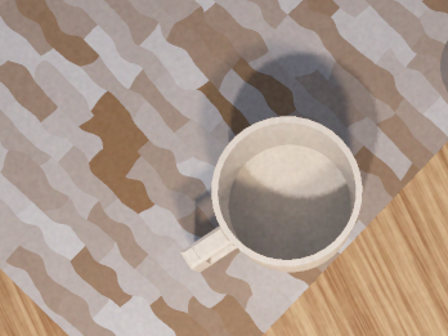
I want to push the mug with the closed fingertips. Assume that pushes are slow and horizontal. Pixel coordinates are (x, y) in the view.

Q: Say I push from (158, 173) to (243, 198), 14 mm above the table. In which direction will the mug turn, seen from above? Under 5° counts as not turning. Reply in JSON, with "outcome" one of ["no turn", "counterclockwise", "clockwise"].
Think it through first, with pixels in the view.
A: In the view, it goes mostly right.
The center of mass is at (280, 205).
The push's line passes through the center of mass.
Pushing right, through the center of mass, slides it with almost no turn.
Answer: {"outcome": "no turn"}
